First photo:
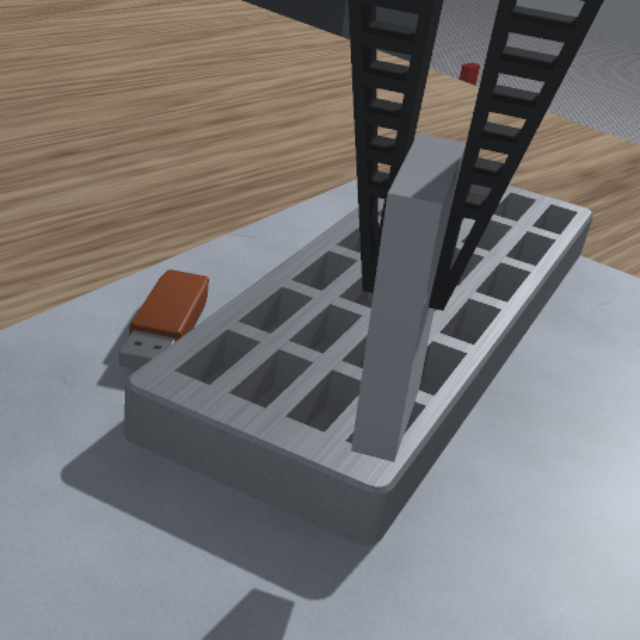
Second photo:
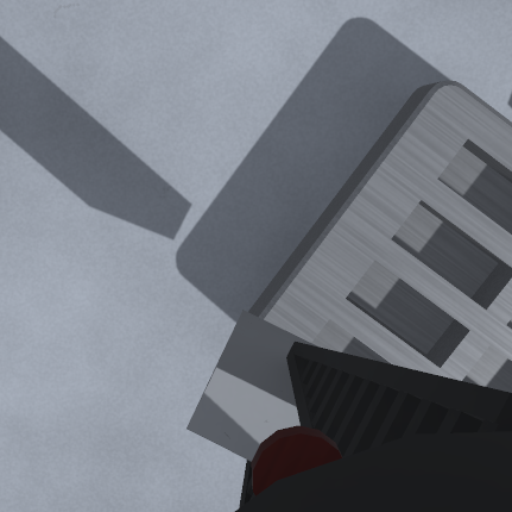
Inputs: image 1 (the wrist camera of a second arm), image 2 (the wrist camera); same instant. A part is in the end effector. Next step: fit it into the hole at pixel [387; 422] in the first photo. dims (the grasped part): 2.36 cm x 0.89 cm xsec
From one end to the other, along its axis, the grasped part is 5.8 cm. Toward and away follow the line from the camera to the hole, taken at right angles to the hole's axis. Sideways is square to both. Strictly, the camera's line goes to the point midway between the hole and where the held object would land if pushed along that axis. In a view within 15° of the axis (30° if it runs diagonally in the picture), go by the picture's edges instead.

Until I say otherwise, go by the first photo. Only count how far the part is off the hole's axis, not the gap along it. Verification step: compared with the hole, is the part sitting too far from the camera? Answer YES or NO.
NO

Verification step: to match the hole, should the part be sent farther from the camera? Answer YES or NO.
YES

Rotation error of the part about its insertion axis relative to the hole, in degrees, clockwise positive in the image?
-11

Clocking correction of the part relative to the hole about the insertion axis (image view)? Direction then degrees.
CW 11 deg

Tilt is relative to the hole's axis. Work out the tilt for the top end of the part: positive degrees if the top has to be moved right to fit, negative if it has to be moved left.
+2°

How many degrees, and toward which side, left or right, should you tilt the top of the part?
2 degrees, right

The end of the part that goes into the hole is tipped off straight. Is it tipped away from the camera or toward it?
away

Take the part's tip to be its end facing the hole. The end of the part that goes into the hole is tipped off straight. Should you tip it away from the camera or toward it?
toward
